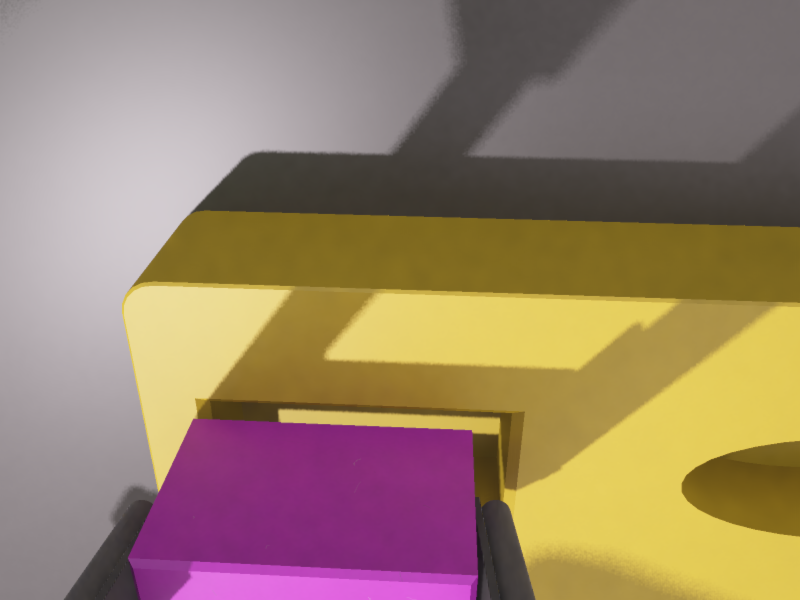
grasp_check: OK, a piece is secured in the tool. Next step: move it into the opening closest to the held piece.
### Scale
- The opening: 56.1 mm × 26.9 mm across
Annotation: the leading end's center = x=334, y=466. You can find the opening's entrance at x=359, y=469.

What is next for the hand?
Shift the piece 5 mm right. Then push it straight in.
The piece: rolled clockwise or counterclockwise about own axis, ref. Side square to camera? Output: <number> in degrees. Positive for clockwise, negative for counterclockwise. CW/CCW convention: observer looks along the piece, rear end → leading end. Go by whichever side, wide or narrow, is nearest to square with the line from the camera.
-10
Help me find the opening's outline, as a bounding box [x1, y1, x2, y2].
[206, 407, 512, 527]
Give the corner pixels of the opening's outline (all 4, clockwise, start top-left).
x=206, y=407, x=512, y=419, x=502, y=527, x=222, y=513
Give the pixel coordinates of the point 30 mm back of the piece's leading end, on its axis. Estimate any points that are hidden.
x=309, y=597
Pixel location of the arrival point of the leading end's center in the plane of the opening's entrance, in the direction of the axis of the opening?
x=334, y=465
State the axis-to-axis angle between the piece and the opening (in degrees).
0°
